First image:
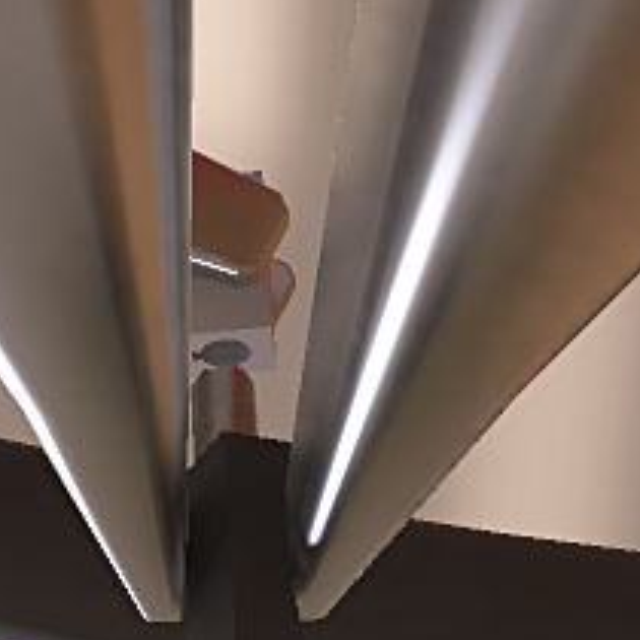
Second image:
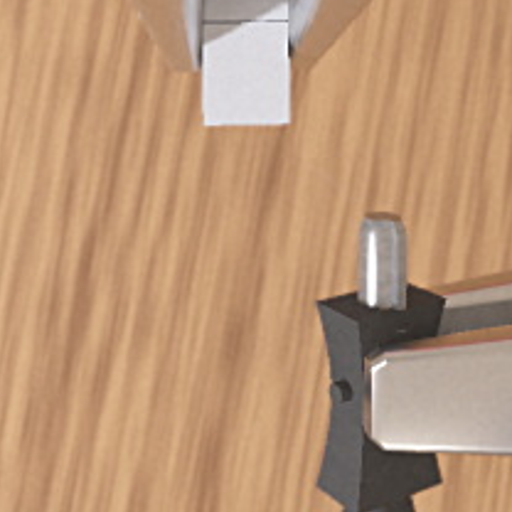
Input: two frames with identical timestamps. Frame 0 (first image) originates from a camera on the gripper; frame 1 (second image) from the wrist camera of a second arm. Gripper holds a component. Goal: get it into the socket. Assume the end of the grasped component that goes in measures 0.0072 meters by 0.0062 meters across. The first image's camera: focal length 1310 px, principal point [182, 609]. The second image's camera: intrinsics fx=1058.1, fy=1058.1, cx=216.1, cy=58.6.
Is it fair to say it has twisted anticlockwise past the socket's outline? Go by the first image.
No

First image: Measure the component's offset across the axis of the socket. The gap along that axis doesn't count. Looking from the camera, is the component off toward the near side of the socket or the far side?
Near side

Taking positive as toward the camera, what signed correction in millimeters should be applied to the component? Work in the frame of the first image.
-18.3 mm

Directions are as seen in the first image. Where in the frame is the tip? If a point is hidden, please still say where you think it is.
[226, 375]

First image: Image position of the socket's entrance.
[225, 353]

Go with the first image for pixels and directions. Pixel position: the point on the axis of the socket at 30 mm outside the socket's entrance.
[234, 569]

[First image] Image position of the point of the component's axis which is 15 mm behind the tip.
[233, 497]

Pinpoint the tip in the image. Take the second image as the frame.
[381, 216]

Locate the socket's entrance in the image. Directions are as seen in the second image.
[244, 115]

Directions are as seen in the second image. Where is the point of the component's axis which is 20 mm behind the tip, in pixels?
[380, 359]

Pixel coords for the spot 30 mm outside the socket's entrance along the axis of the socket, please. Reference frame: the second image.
[246, 338]

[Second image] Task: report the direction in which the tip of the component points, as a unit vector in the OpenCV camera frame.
[-0.01, -0.99, -0.13]

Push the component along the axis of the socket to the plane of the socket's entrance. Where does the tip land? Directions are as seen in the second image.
[382, 110]

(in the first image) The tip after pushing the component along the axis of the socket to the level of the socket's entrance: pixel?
[222, 268]

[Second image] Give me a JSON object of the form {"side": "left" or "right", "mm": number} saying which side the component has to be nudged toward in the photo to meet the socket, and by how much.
{"side": "left", "mm": 17.9}

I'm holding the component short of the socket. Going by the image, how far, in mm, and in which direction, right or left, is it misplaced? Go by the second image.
17.9 mm, right
